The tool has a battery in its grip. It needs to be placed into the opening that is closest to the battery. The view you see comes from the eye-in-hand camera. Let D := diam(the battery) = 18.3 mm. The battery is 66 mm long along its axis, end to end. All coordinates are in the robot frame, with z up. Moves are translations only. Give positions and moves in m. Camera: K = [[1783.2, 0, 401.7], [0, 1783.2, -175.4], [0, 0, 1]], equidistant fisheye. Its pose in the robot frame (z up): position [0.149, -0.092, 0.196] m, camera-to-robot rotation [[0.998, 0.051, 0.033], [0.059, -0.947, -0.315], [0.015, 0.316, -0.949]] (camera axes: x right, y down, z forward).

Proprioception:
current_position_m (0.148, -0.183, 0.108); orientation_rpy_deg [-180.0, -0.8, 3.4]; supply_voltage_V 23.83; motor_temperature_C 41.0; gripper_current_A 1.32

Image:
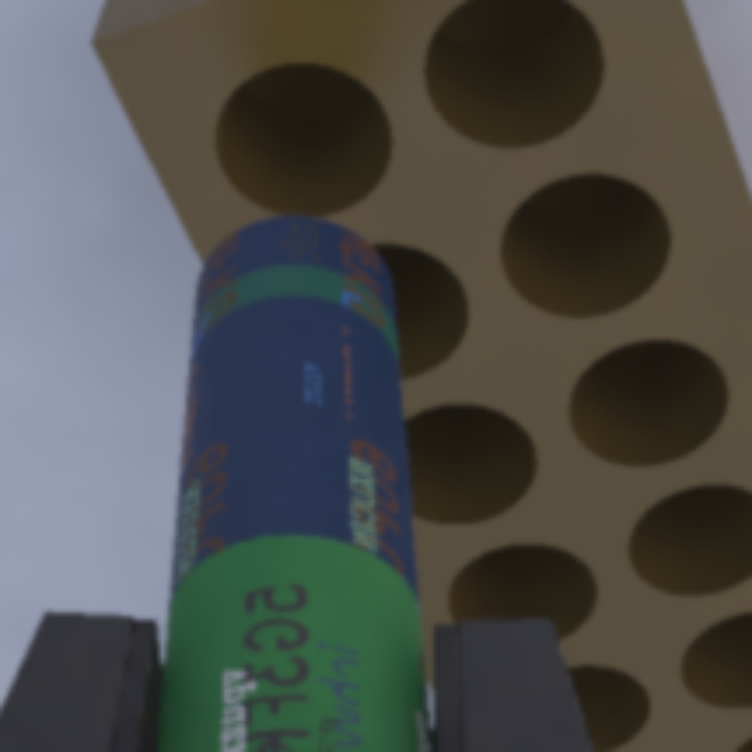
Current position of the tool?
(0.148, -0.183, 0.108)
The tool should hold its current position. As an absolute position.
(0.148, -0.183, 0.108)
